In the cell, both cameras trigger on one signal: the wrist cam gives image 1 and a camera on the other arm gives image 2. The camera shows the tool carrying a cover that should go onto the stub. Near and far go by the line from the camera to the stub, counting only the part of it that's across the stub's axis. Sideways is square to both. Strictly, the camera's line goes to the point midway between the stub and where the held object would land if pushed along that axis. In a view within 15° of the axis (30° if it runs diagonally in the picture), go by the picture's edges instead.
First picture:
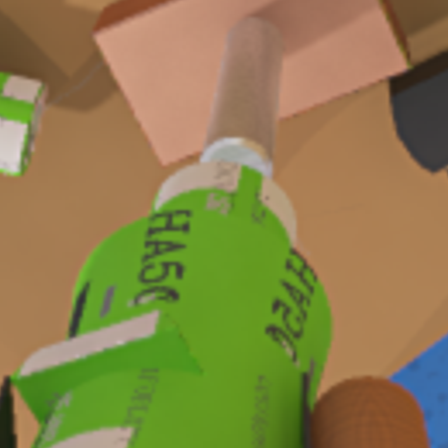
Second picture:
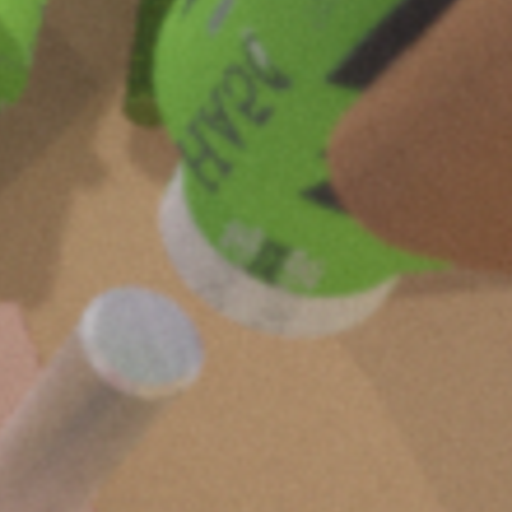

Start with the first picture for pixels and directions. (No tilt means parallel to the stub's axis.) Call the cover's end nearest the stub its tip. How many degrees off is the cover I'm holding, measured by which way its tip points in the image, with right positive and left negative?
2°
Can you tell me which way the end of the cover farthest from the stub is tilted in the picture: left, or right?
Left
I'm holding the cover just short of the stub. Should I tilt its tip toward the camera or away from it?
Away from the camera.
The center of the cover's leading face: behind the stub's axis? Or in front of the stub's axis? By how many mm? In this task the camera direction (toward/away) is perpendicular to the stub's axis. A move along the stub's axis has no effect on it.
in front, 4 mm
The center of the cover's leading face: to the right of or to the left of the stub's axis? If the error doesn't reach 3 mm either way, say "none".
none
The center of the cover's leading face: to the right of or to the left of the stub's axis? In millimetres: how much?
left, 1 mm
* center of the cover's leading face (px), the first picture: (223, 223)
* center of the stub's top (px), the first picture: (235, 173)
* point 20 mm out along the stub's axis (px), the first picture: (227, 231)
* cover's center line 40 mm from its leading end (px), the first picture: (183, 404)
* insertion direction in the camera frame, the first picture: [0.06, -0.35, 0.94]
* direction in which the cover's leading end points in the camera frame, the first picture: [0.11, -0.41, 0.90]
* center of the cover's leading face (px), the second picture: (276, 237)
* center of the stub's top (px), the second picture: (145, 337)
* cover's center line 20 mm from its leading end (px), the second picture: (342, 123)
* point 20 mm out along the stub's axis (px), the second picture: (210, 252)
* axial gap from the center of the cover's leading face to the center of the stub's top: 25 mm
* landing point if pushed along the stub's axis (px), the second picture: (187, 346)
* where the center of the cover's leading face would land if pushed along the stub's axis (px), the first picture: (234, 150)
